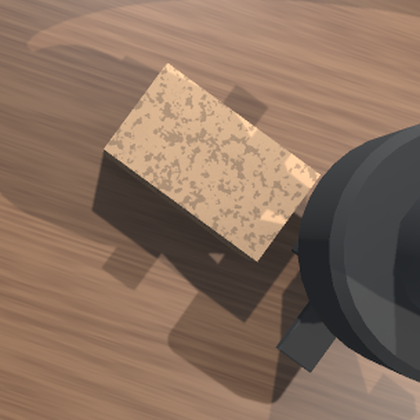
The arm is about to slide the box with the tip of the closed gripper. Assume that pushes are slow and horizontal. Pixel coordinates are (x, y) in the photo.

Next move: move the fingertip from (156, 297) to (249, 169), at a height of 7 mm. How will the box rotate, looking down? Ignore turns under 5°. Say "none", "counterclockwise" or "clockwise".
counterclockwise
